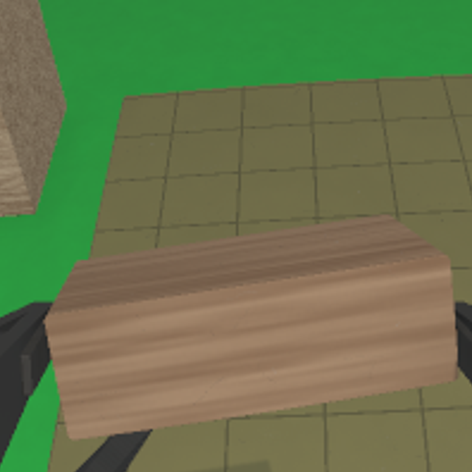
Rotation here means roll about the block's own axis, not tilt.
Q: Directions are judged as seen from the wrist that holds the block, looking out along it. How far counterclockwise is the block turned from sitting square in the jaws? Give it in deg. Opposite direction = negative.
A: 8
